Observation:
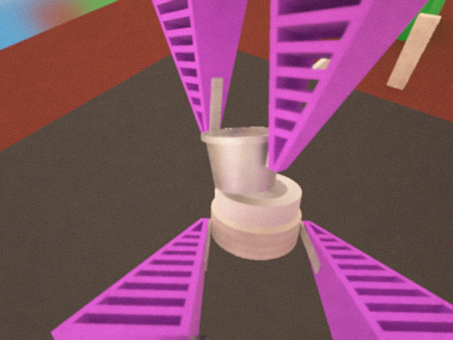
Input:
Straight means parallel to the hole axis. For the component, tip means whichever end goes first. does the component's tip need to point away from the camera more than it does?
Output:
yes

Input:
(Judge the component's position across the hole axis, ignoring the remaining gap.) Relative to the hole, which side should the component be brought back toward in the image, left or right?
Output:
Right

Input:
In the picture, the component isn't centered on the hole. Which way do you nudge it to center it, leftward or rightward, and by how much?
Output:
Rightward, 5.3 mm

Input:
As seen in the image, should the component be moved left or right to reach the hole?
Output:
Right

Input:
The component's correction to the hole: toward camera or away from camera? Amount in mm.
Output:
Away from camera, 11.4 mm.

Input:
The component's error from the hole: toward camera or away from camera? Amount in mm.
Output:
Toward camera, 11.4 mm.

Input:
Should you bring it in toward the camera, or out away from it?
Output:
Out away from it

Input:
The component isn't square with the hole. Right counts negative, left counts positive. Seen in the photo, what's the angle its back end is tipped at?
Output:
6°
